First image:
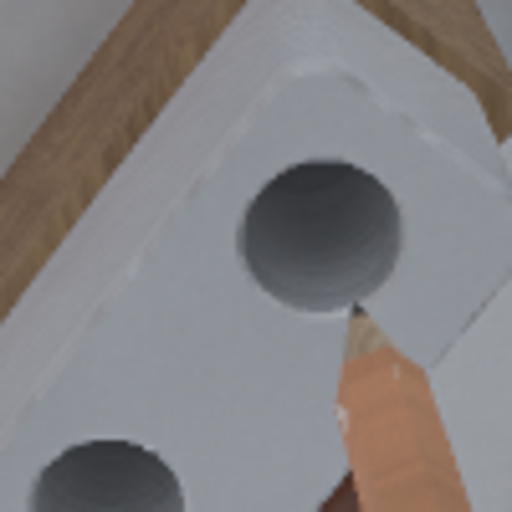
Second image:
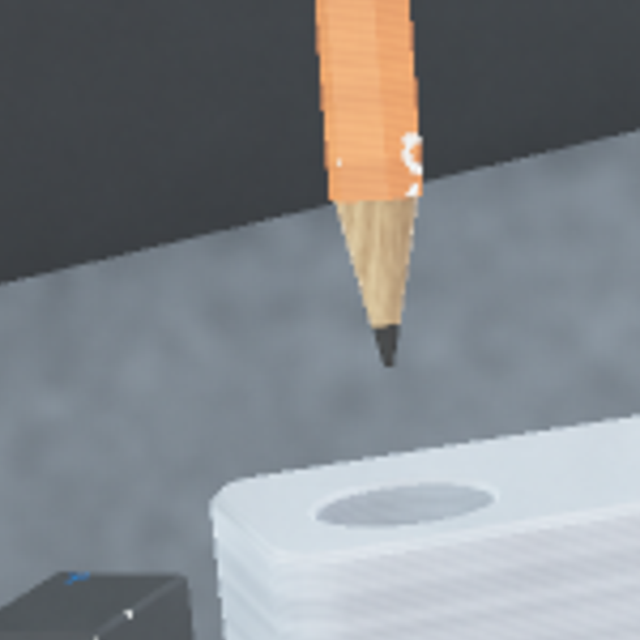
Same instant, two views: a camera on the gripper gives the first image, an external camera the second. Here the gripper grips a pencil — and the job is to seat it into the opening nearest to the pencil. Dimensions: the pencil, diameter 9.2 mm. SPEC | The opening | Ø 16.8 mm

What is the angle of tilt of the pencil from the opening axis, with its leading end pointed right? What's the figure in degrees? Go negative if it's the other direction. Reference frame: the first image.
-2
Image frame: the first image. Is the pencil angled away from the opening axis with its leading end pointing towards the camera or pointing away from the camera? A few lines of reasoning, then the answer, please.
Leading end at (356, 307)
30 mm back along its center line: (403, 468)
If it were straight, that would be at (383, 433)
The difference has a component of 40.2 px away from the camera
At about 10.23 px/mm, that's 40.2 / 10.23 = 3.9 mm
Its back end leans asin(3.9 / 30) = 7° that way, so its leading end points towards the camera
Final answer: Towards
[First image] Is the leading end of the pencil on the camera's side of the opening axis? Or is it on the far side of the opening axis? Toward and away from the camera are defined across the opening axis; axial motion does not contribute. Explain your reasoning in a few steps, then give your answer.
The first image: leading end at (356, 307), opening at (323, 239)
The second image: leading end at (388, 366), opening at (404, 500)
Let g be the gap along the axis, d the offset away from the first image's camera, and s the offset to the right in the first image
s ≈ 1.9 mm
In the first image it looks 7.3 mm out along the axis: 0.35 g + 0.94 d - 0.01 s = 7.3
In the second image it looks 12.6 mm out along the axis: 0.97 g + 0.22 d + 0.11 s = 12.6
Solving: g = 12.0 mm, d = 3.3 mm
Final answer: Far side
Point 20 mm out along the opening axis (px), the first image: (336, 310)
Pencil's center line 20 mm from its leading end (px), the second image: (373, 153)
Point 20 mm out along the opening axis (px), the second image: (383, 292)
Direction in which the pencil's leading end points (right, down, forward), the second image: [0.07, 1.00, 0.00]
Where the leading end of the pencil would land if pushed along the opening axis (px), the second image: (401, 491)
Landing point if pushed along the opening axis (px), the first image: (347, 264)
